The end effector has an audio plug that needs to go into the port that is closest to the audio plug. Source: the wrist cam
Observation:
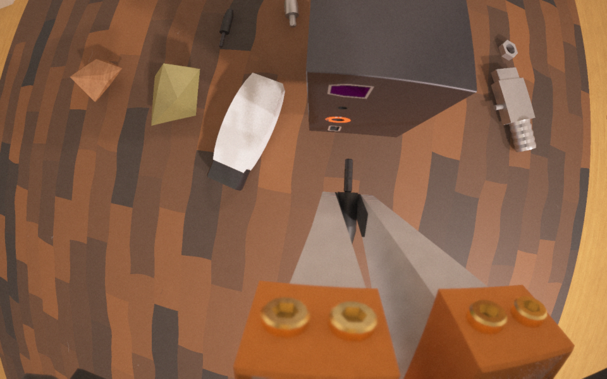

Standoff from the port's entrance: 21.7 mm
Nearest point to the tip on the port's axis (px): (340, 158)

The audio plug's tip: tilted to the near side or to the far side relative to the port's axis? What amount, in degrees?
2° to the far side
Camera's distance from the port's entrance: 13.1 cm
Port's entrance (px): (342, 107)

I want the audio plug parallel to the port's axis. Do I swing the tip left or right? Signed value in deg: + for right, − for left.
1
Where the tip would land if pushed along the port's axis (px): (351, 109)
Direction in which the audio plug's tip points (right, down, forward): [0.05, -1.00, 0.02]
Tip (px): (349, 159)
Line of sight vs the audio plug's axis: 83°
